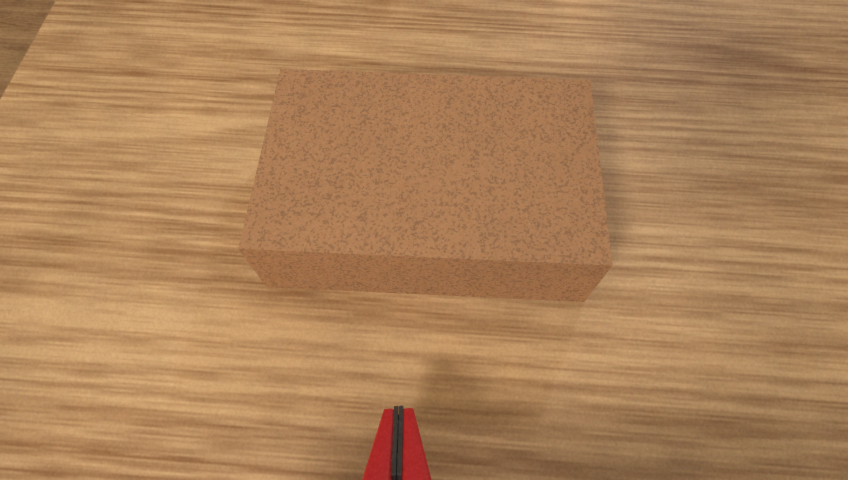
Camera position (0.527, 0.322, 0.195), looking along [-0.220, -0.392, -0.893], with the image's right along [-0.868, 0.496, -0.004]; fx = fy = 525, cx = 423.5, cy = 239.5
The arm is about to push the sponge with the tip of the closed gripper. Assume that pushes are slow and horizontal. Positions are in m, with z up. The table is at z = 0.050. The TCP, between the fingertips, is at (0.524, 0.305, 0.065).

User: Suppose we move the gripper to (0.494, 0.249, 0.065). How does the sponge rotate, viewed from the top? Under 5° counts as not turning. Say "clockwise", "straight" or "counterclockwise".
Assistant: clockwise

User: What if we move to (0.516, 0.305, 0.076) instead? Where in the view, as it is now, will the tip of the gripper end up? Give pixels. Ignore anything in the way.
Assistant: (429, 402)

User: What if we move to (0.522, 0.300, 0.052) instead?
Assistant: (402, 413)
